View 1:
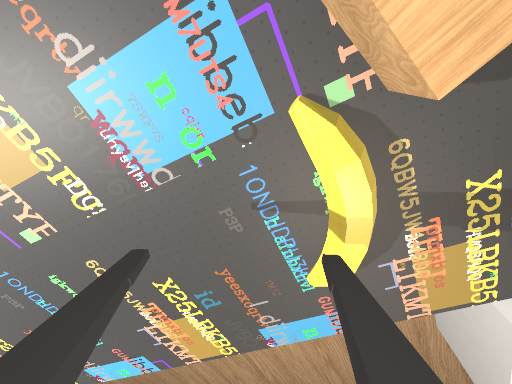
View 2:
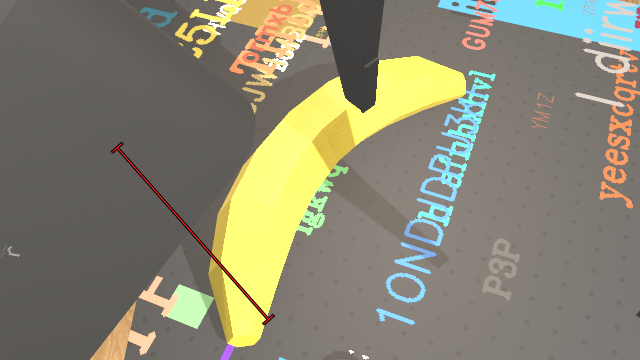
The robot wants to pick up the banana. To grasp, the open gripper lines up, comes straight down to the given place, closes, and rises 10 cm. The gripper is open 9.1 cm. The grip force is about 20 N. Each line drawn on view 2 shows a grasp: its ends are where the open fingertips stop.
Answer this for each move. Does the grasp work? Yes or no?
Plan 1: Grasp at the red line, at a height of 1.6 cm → No
